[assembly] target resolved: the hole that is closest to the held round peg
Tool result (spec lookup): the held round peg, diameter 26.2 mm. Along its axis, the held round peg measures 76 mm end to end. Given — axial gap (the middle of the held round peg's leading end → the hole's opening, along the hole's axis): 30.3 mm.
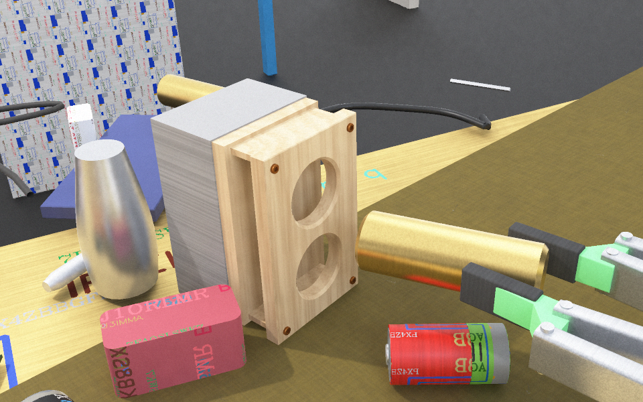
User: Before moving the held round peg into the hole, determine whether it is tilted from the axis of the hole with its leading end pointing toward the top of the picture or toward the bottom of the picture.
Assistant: Down
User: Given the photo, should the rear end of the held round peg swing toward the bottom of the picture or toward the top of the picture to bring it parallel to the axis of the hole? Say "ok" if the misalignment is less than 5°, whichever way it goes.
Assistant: Down
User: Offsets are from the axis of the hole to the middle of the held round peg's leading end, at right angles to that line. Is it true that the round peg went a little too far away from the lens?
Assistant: Yes
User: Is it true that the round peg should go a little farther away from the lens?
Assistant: No
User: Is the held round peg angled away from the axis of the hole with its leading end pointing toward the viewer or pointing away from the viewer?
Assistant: Toward
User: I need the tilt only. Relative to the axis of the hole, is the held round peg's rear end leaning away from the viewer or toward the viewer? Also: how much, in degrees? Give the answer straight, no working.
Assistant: Away, 13°
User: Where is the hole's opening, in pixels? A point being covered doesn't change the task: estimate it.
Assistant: (316, 193)
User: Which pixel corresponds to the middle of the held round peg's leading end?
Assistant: (364, 239)
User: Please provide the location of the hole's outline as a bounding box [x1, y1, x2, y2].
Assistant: [293, 159, 338, 226]
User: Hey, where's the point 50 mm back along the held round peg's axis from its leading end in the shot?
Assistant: (478, 263)
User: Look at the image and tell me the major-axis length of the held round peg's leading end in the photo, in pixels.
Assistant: 51 px
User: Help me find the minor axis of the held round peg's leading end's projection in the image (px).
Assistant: 15 px
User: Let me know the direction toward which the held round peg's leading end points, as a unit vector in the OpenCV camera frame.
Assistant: [-0.92, -0.18, 0.36]
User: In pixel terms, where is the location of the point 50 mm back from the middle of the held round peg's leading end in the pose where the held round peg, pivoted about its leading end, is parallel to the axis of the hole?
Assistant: (465, 281)
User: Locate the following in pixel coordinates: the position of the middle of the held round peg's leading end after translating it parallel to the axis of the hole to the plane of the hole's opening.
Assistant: (311, 217)
